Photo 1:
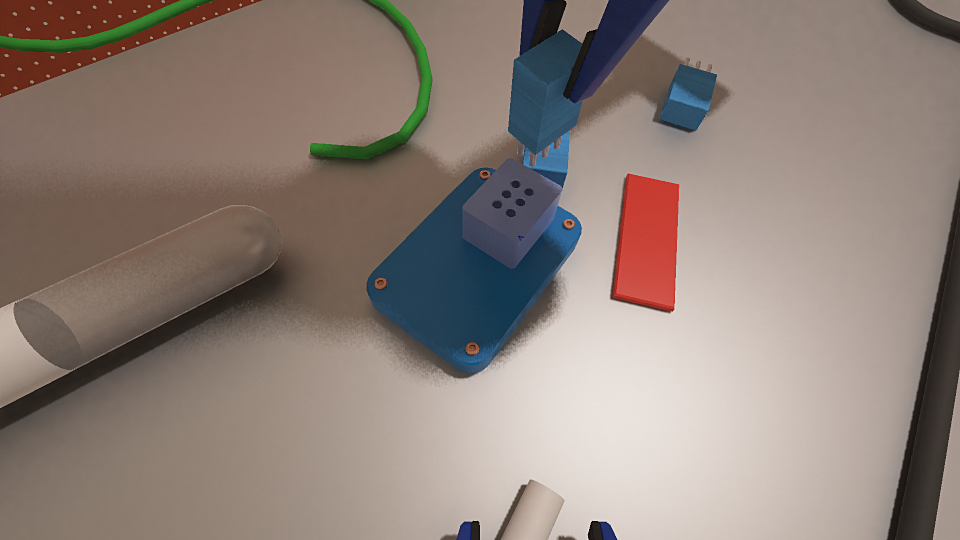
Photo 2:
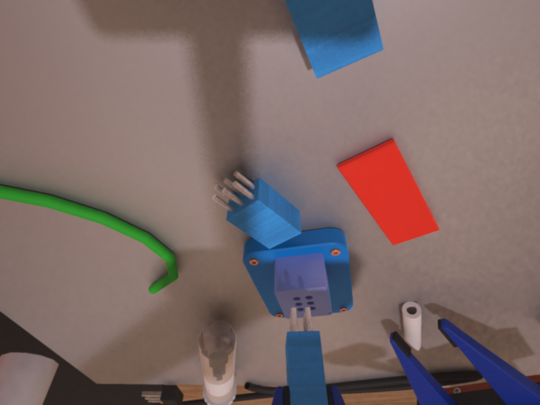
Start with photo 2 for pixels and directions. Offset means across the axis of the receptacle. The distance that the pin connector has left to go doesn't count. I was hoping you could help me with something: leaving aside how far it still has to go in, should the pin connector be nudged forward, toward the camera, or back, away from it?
back

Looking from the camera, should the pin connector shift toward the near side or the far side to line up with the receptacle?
Far side

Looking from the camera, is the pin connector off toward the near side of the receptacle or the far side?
Near side

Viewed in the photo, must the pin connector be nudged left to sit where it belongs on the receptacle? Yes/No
No

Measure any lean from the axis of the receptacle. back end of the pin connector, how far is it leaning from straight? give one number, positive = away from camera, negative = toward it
+4°

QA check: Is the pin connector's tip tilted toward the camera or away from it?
The tip is tilted 4° toward the camera.

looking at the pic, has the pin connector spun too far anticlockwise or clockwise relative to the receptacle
clockwise

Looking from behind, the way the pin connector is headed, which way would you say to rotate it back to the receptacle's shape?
Counterclockwise.

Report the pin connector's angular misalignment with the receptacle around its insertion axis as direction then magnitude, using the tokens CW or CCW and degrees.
CW 13
